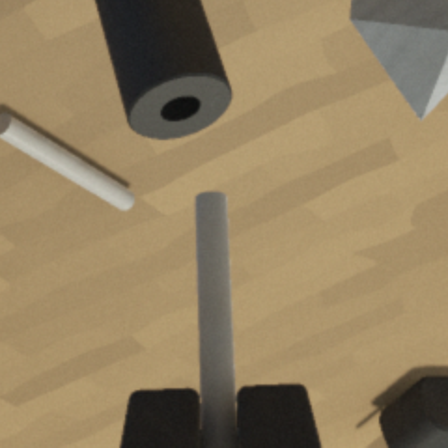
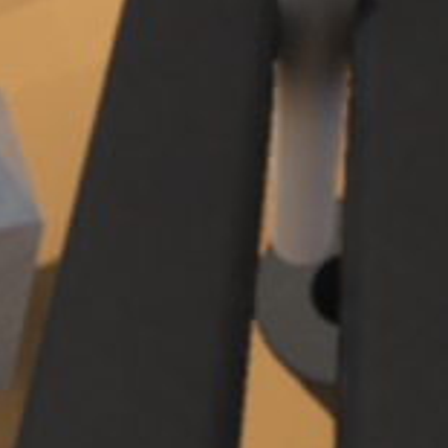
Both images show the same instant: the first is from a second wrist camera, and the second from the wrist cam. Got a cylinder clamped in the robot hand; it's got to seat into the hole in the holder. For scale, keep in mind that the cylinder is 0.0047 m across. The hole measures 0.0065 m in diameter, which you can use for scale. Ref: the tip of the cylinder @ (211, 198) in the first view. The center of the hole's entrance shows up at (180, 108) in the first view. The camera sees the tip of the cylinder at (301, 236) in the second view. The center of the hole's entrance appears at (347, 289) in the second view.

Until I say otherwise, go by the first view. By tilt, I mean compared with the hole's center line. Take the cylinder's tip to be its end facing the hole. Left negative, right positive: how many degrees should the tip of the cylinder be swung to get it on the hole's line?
-14°

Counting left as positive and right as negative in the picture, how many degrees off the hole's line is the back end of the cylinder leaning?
14°

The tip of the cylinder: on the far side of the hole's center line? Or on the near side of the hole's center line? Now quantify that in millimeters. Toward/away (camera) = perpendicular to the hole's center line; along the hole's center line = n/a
near side, 0.2 mm

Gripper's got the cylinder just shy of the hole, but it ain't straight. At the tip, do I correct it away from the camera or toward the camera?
Away

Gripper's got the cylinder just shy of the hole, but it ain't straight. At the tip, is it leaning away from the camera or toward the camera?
Toward
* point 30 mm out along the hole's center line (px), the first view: (234, 285)
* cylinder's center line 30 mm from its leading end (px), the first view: (218, 413)
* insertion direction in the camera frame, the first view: [-0.27, -0.70, 0.66]
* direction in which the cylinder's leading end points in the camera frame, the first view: [-0.04, -0.78, 0.62]
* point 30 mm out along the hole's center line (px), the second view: (266, 177)
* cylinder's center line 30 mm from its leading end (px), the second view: (313, 68)
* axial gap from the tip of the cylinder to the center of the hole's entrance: 16.3 mm
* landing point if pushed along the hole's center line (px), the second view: (342, 292)
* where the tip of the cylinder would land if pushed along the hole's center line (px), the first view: (183, 107)
